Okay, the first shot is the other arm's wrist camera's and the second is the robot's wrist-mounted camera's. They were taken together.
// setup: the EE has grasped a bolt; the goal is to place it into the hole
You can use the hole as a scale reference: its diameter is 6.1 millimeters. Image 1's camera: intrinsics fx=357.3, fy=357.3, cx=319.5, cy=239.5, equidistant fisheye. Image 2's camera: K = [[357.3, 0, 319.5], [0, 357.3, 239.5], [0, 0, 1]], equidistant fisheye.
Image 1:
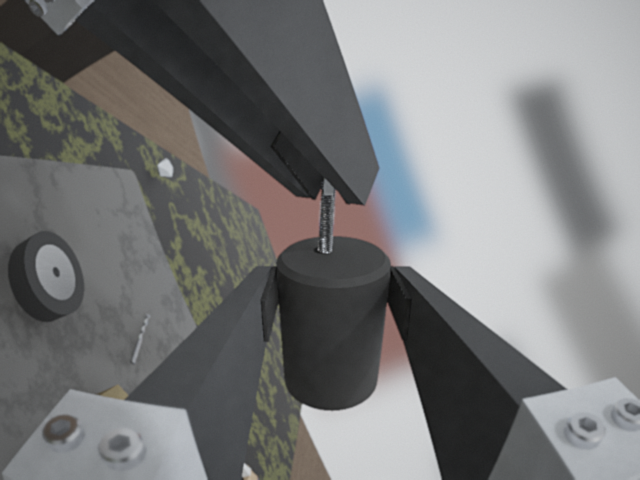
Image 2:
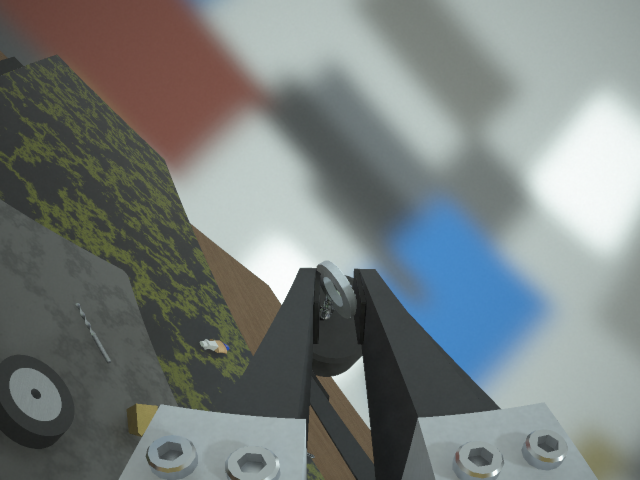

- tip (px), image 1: (324,250)
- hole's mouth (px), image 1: (321,250)
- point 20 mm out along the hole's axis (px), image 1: (321,194)
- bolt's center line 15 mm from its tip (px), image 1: (327,209)
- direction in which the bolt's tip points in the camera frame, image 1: [-0.05, 0.91, 0.41]
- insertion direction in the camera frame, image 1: [0.00, 0.93, 0.37]
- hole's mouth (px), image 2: (321,313)
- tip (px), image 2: (325,313)
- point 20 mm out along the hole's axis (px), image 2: (324,298)
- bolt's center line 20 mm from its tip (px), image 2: (332,299)
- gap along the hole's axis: 0.3 mm
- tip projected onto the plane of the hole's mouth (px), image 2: (325,314)
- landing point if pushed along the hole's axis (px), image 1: (324,251)

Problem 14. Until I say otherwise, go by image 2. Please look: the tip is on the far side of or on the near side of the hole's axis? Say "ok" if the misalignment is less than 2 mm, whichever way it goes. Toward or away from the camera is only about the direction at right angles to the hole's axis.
ok

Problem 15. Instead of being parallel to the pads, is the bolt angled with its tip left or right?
left

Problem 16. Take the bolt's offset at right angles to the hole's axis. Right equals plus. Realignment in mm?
-1.5 mm

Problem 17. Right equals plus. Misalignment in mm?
1.5 mm

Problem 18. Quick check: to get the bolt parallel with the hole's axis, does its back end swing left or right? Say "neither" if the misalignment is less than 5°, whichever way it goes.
neither

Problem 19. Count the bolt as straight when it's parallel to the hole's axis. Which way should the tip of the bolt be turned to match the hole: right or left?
Right

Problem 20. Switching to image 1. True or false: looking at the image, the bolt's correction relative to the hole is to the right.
False

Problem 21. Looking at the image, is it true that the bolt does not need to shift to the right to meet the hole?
Yes
